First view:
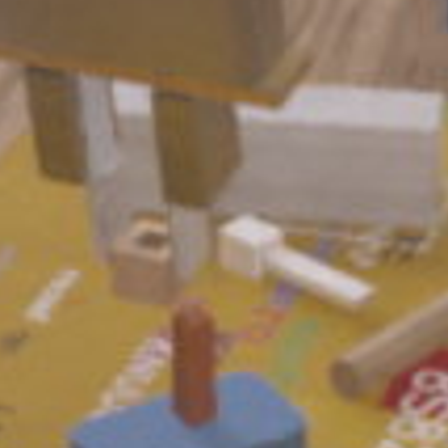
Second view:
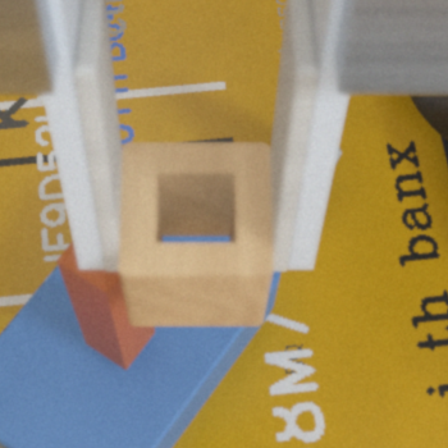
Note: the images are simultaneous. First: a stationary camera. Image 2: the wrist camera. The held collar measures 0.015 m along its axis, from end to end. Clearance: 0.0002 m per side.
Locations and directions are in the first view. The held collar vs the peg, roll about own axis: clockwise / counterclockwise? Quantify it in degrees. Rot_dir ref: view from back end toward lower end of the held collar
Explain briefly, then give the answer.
Across its lower end, its midline runs from x=125, y=281 to x=183, y=294
Matched to the peg, that would run from x=139, y=274 to x=169, y=302
So it's rolled about 35° counterclockwise
Answer: 35° counterclockwise
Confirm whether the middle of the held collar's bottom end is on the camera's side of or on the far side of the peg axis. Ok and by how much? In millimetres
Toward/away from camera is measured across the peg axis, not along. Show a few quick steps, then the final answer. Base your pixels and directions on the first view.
The first view: lower end at x=154, y=288, peg at x=193, y=311
The second view: lower end at x=196, y=266, peg at x=99, y=248
Let g be the gap along the axis, d the offset away from the first view's camera, and s the offset to the right in the first view
s ≈ -10.8 mm
In the first view it looks 6.9 mm out along the axis: 0.87 g + 0.5 d = 6.9
In the second view it looks -5.4 mm out along the axis: 0.5 g - 0.84 d - 0.2 s = -5.4
Solving: g = 2.1 mm, d = 10.2 mm
Answer: 10.2 mm to the far side
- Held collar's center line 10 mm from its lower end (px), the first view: x=153, y=256
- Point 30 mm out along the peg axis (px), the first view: x=191, y=215
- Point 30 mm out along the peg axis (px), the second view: x=65, y=109
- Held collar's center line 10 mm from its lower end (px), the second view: x=196, y=229
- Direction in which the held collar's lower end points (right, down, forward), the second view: [0.00, 0.28, 0.96]
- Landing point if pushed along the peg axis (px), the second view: x=196, y=273
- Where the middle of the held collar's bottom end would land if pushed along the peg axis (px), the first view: x=154, y=294
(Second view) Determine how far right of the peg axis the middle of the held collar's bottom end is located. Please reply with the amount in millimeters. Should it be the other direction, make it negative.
+13.6
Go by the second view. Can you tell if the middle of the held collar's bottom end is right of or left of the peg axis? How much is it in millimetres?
13.6 mm right
